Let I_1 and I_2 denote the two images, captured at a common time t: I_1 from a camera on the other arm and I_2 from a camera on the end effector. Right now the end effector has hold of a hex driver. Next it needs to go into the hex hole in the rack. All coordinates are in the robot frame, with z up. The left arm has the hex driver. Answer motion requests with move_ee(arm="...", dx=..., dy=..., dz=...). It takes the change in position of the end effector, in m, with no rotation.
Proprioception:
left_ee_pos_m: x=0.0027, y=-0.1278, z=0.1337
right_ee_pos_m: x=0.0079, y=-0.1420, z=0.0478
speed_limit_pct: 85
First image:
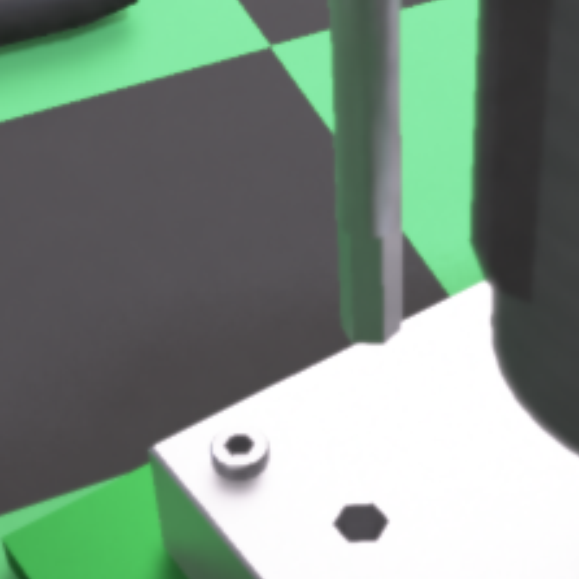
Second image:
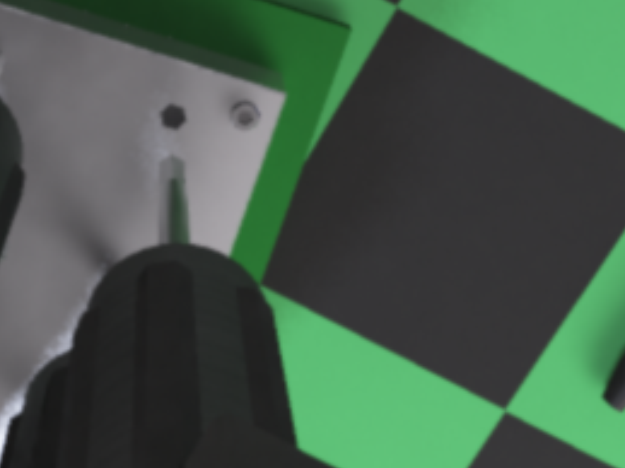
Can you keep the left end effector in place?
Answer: move_ee(arm="left", dx=0.0000, dy=0.0000, dz=0.0000)
